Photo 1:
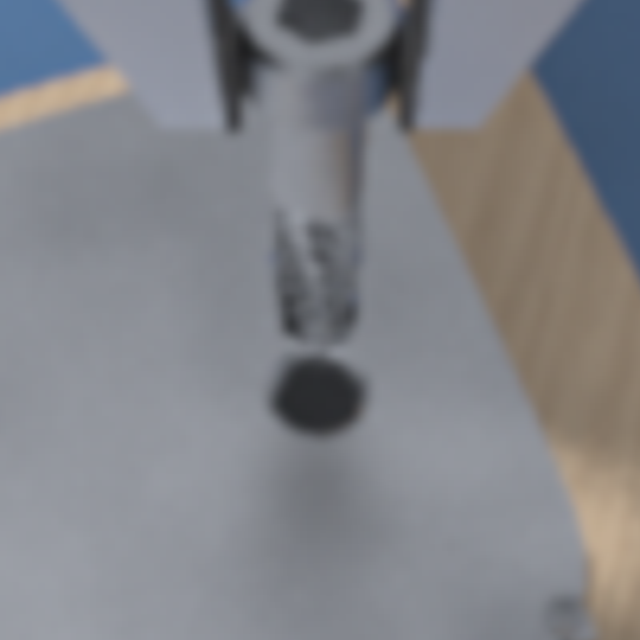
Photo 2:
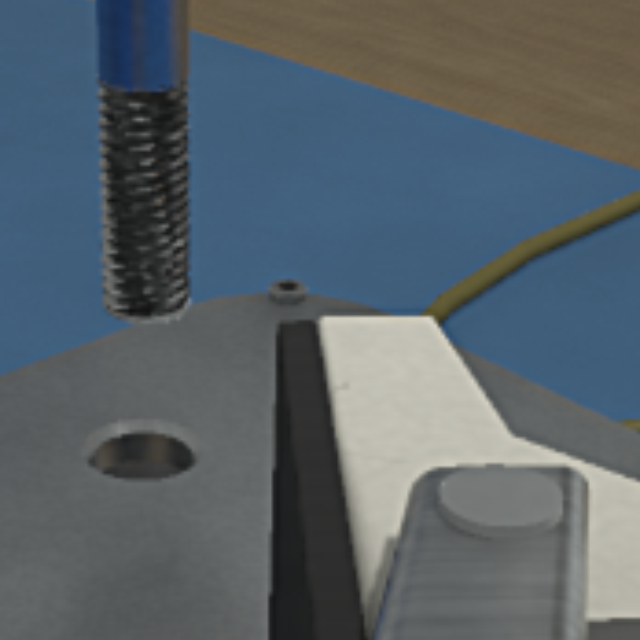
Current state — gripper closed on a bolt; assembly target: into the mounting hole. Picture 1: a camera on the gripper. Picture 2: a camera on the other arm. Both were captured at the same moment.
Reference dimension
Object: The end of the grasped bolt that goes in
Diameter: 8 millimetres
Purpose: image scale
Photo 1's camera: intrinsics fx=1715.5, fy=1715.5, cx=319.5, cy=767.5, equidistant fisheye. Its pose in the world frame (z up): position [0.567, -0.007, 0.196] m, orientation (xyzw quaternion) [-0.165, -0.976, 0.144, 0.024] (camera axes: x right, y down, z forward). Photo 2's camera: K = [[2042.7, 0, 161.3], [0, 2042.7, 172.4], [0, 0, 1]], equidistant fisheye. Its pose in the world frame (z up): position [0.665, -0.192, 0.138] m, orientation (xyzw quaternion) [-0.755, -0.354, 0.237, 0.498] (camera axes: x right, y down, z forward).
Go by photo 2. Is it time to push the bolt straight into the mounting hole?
Yes. It's lined up and straight, so guide it straight in.
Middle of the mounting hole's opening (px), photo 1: [318, 389]
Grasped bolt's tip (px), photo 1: [316, 317]
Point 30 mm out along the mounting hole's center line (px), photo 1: [318, 224]
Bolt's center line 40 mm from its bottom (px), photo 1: [320, 44]
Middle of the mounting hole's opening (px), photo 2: [142, 449]
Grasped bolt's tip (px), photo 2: [146, 305]
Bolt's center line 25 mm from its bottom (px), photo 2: [142, 39]
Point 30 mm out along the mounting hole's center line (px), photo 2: [139, 148]
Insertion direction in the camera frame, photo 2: [0.01, 0.92, 0.39]
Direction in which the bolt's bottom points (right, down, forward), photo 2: [0.01, 0.92, 0.38]
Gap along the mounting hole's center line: 15 mm
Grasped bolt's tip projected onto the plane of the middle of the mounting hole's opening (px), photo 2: [147, 449]
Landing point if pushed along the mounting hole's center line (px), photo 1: [316, 393]
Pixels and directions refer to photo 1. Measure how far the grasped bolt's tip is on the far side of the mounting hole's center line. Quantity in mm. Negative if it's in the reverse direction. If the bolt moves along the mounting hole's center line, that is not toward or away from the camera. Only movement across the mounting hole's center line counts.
0
